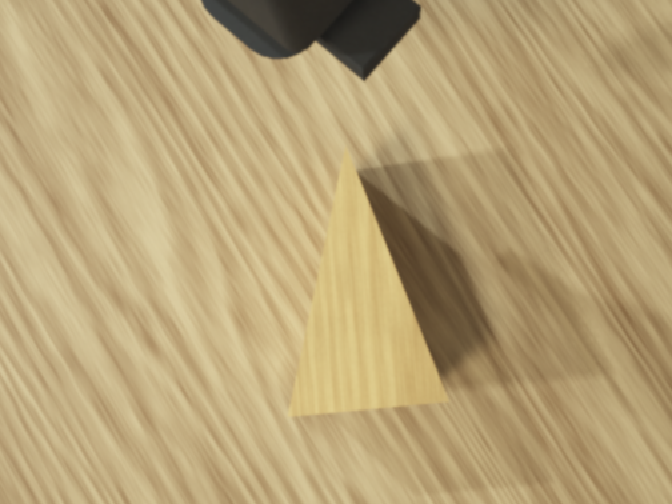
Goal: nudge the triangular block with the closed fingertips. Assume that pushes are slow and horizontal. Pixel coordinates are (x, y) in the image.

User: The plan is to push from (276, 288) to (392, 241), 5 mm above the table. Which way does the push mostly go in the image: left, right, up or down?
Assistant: right

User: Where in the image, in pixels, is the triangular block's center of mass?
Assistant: (364, 316)

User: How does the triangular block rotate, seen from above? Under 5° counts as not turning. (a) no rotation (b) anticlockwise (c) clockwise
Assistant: c
